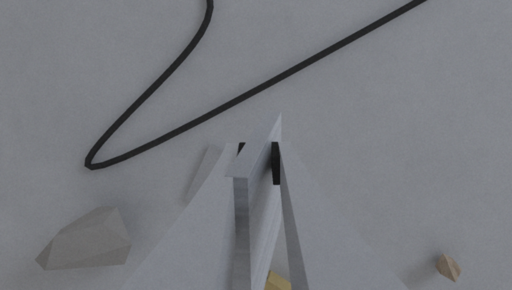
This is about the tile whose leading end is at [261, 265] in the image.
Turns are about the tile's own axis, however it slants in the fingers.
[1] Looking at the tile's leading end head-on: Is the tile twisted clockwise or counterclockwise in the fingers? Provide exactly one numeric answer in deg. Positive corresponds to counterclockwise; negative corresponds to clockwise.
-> 11

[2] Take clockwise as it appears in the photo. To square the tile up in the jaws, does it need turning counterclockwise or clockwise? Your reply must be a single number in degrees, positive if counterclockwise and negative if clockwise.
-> 11
